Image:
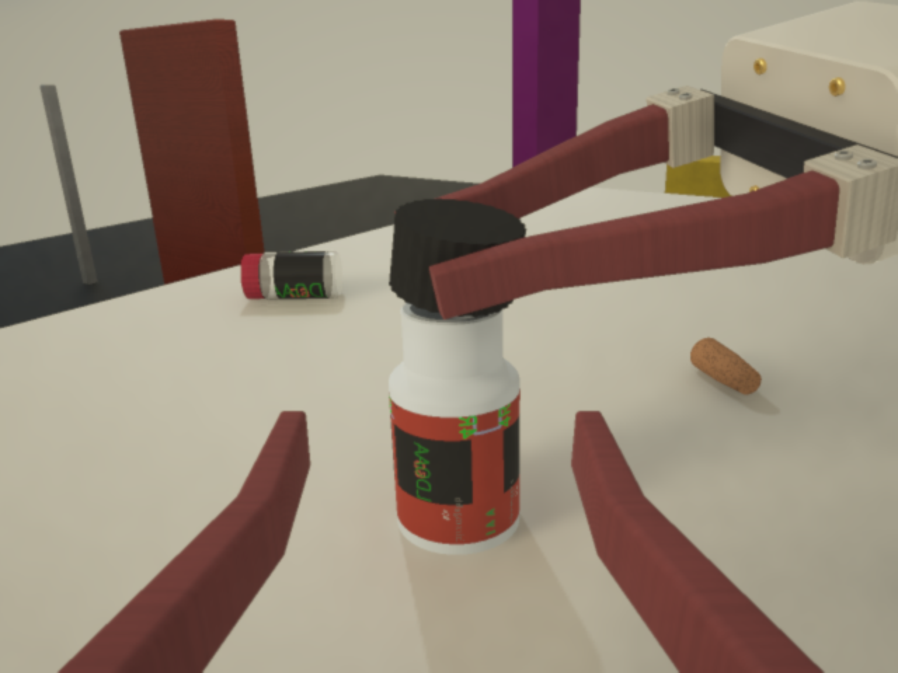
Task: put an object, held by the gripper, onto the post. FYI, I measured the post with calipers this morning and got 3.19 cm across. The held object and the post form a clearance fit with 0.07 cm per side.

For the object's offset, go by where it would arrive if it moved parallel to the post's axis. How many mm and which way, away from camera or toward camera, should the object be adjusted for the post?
3.2 mm away from the camera.

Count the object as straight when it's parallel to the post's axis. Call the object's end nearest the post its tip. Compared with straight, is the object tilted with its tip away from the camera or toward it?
It's tilted with its tip away from the camera.

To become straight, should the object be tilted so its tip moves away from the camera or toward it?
It should be tilted so its tip moves toward the camera.

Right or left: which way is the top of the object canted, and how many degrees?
Right, 9 degrees
